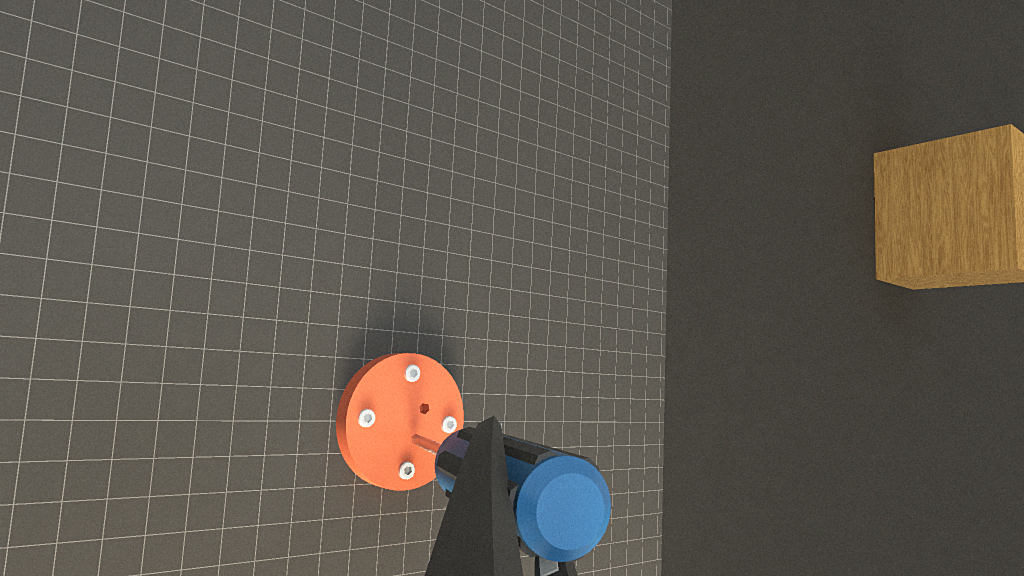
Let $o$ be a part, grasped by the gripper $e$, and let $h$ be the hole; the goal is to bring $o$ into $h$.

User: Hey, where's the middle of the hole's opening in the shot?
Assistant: [424, 408]
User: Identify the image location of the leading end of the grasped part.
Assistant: [415, 438]
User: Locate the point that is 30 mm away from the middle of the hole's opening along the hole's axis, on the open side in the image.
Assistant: [468, 413]
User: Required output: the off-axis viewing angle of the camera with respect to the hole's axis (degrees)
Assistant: 32°
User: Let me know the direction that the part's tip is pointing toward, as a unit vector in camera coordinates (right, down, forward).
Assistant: [-0.34, 0.10, 0.94]
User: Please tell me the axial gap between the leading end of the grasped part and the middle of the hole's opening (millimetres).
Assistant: 1.7 mm
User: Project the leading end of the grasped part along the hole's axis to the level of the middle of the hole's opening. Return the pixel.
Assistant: [413, 438]
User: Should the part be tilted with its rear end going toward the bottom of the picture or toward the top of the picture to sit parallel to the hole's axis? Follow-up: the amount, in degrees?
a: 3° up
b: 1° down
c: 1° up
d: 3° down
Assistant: a
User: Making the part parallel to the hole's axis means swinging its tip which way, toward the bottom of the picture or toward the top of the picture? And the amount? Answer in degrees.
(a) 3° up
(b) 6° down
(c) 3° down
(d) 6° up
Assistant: c
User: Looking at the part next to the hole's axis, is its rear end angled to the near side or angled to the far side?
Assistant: Near side
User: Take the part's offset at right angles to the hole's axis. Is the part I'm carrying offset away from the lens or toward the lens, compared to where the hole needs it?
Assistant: It's offset toward the lens.
